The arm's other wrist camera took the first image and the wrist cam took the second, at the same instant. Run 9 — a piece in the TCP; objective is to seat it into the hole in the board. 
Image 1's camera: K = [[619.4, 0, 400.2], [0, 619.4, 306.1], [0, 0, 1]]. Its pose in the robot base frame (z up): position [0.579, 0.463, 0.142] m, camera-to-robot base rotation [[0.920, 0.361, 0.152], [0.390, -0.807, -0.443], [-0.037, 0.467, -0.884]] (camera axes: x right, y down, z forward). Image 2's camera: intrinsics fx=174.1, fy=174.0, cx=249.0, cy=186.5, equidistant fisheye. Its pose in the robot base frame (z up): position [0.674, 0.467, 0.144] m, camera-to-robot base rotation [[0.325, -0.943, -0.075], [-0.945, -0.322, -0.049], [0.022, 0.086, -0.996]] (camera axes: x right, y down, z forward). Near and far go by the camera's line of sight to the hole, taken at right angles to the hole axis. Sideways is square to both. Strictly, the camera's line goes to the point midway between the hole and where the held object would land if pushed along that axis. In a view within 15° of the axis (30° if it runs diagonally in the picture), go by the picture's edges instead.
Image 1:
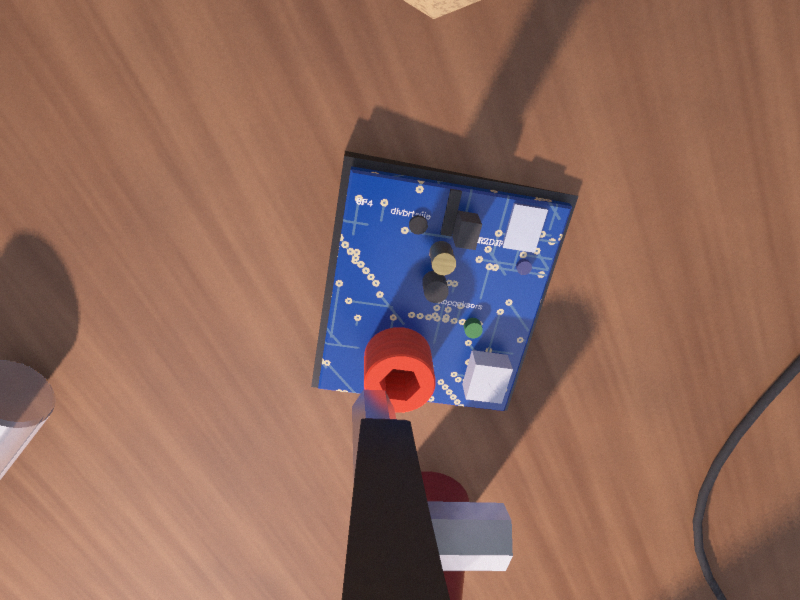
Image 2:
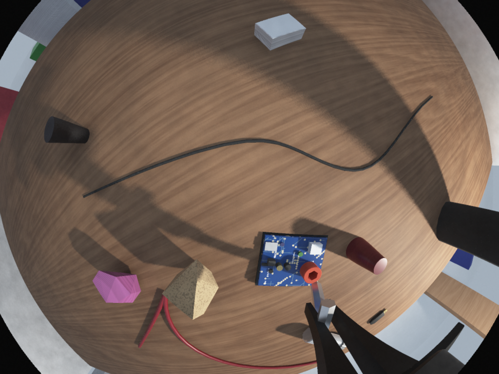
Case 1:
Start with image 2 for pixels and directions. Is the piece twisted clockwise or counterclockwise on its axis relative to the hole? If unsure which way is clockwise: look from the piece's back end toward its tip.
Counterclockwise
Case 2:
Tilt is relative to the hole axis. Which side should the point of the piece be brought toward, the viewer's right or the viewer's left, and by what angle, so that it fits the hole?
The viewer's left, 12°
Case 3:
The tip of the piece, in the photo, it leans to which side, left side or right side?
right
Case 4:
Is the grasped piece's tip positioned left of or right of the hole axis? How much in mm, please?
Left, 3.2 mm
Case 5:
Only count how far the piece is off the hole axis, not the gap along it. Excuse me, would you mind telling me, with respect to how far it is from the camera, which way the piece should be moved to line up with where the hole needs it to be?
Nearer the camera
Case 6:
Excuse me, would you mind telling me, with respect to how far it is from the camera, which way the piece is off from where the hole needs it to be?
Too far from the camera
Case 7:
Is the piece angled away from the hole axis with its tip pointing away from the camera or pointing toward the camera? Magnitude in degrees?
Away, 11°
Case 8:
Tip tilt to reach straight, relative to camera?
11° toward the camera.
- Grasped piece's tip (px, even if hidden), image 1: (373, 406)
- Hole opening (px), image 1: (399, 385)
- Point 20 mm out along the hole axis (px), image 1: (404, 440)
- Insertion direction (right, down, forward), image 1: [-0.05, -0.48, 0.88]
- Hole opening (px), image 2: (312, 275)
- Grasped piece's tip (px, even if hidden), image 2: (315, 285)
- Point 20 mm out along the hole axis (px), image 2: (321, 286)
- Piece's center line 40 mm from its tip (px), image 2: (320, 313)
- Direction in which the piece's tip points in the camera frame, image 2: [0.25, 0.02, 0.97]
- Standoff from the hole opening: 7.5 mm
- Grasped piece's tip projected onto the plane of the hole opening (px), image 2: (312, 281)
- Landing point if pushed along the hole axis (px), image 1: (372, 387)
